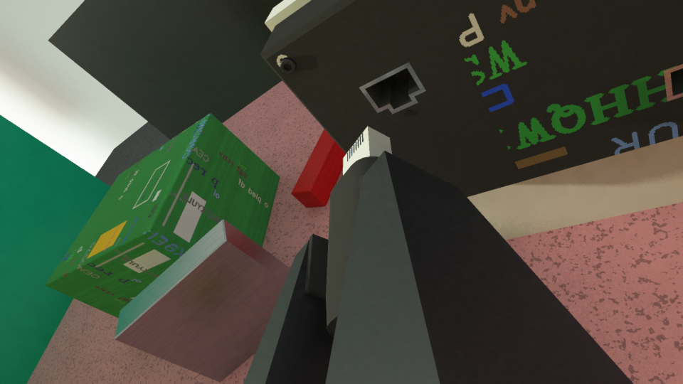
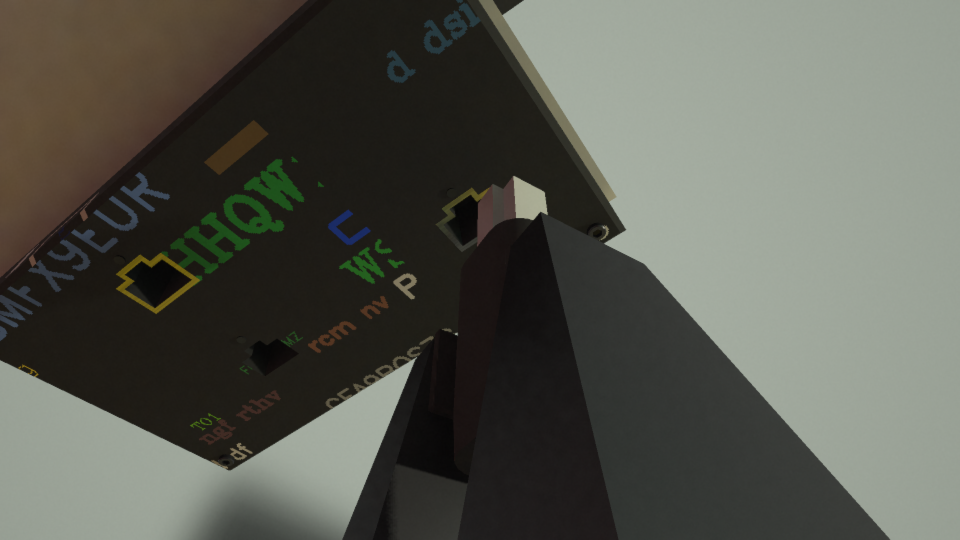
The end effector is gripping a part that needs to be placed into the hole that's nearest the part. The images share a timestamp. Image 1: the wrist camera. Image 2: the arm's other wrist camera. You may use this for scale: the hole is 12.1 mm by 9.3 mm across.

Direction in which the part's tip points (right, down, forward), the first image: [0.01, -0.69, 0.73]
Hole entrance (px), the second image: (476, 220)
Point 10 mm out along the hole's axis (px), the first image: (389, 113)
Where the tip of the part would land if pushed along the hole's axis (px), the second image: (501, 175)
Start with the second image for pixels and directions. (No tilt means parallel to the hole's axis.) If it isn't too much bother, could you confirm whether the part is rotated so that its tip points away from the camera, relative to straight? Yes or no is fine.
No
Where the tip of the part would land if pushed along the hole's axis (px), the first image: (370, 118)
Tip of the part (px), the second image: (511, 205)
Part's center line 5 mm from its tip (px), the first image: (366, 159)
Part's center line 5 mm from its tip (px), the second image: (512, 223)
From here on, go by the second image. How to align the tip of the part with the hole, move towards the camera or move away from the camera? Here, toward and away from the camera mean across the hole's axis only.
Away
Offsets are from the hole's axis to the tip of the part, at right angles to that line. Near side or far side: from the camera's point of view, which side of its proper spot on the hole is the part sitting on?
Near side
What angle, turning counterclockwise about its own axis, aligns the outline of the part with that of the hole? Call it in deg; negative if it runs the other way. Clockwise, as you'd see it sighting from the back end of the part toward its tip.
-24.4
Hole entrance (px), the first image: (392, 89)
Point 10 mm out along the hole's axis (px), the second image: (482, 247)
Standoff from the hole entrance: 11.8 mm
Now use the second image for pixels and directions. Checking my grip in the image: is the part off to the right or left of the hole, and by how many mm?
Right, 7.3 mm
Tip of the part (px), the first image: (365, 147)
